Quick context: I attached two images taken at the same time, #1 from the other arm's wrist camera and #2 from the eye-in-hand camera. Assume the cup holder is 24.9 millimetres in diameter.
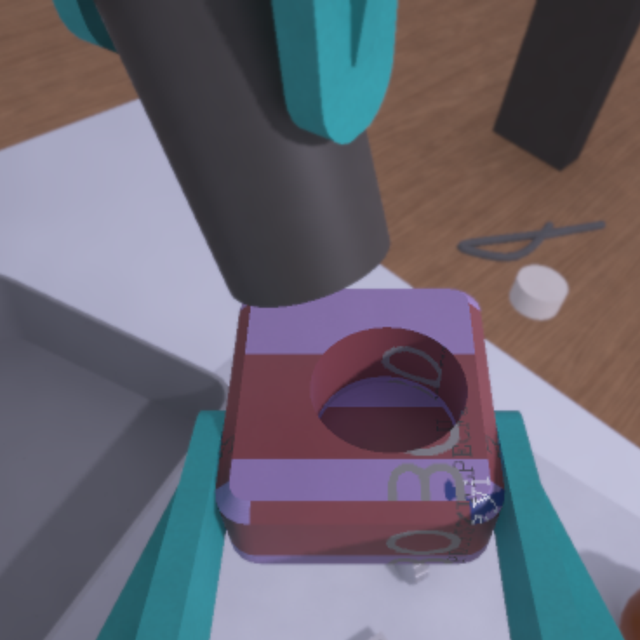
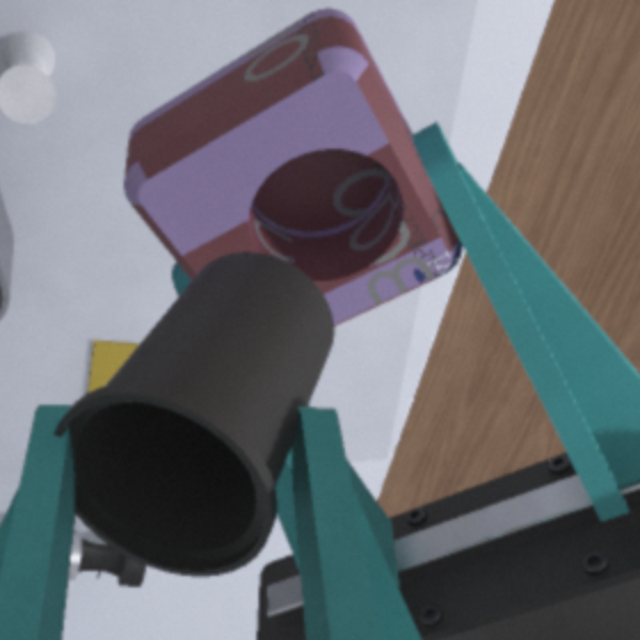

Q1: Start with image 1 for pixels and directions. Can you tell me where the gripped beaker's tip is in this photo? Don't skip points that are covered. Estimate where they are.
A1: (308, 261)

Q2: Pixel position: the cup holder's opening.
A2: (388, 386)

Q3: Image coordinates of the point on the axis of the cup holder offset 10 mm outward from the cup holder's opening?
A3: (391, 344)

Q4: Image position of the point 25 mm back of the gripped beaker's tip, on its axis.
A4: (241, 63)

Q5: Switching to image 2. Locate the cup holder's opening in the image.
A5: (325, 219)

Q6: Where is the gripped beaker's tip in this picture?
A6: (258, 321)

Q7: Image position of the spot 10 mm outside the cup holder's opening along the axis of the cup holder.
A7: (332, 255)

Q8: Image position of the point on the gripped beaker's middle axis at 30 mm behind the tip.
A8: (182, 449)

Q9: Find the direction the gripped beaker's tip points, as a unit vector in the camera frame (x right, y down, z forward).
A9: [0.36, -0.59, 0.72]

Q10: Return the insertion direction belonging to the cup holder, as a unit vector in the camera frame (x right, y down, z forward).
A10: [0.00, -0.70, 0.71]

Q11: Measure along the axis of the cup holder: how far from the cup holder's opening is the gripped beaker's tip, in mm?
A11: 22.5 mm

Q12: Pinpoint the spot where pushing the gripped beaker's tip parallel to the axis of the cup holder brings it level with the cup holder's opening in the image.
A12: (251, 234)

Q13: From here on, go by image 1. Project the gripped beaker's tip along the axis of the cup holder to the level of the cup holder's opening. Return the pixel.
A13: (316, 366)

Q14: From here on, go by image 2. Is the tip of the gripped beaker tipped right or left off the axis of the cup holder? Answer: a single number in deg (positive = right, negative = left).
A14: 20

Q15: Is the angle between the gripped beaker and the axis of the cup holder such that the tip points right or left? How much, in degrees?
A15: right, 20 degrees

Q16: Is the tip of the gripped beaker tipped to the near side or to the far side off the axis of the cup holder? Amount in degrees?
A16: far side, 9 degrees

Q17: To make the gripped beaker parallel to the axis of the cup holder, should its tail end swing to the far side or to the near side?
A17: far side

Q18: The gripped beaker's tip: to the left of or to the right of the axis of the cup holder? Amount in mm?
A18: left, 12.1 mm

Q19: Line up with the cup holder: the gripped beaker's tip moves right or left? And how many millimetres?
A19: right, 12.1 mm

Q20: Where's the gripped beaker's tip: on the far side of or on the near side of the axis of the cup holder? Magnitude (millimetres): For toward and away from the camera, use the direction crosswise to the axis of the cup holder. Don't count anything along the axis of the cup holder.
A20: far side, 0.8 mm
